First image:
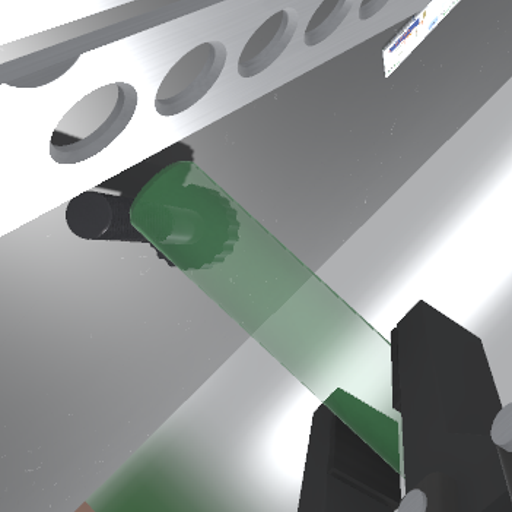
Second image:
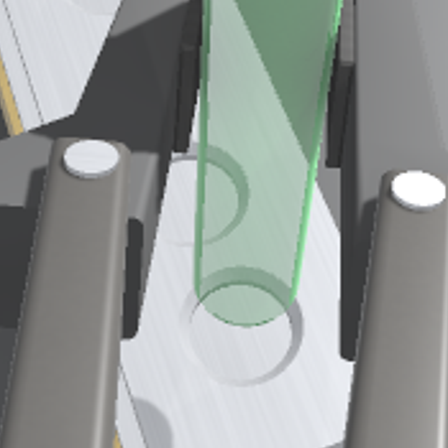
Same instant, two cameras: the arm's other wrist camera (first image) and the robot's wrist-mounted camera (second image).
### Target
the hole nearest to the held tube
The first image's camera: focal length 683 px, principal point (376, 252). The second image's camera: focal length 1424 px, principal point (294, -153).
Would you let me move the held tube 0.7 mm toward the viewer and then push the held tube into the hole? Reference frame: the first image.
Not yet. That move goes the wrong way. Move the held tube 0.7 mm away from the viewer. Then slide it straight in.
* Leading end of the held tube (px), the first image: (159, 190)
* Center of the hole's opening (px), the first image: (95, 124)
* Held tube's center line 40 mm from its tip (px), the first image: (337, 354)
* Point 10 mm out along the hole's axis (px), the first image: (136, 164)
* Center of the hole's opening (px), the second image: (241, 324)
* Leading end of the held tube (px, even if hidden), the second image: (245, 279)
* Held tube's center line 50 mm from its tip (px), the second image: (266, 64)
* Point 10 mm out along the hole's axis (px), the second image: (244, 294)
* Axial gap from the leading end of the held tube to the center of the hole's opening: 16.3 mm
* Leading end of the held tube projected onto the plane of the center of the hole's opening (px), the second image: (240, 330)
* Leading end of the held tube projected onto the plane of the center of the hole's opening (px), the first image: (91, 124)
